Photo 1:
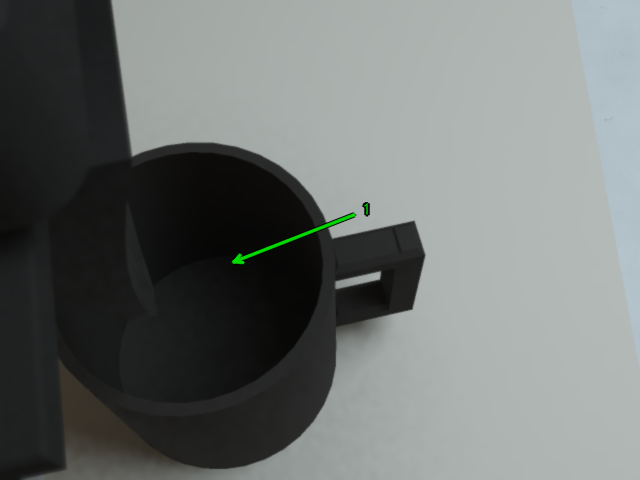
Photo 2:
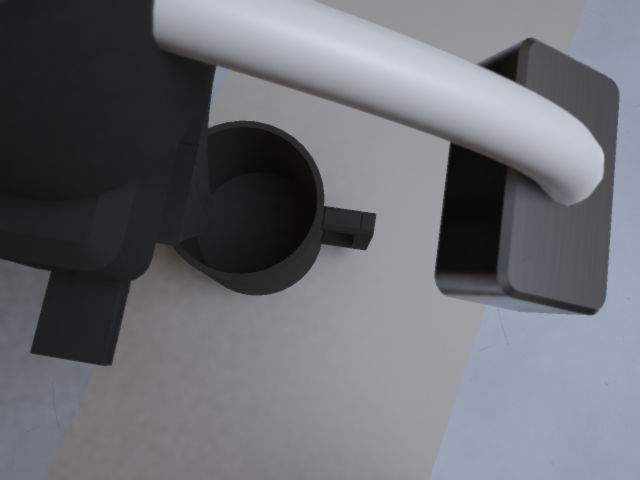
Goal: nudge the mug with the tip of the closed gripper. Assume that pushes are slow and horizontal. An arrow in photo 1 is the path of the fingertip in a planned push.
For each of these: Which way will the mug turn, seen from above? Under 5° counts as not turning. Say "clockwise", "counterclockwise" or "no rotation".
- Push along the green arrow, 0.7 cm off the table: counterclockwise
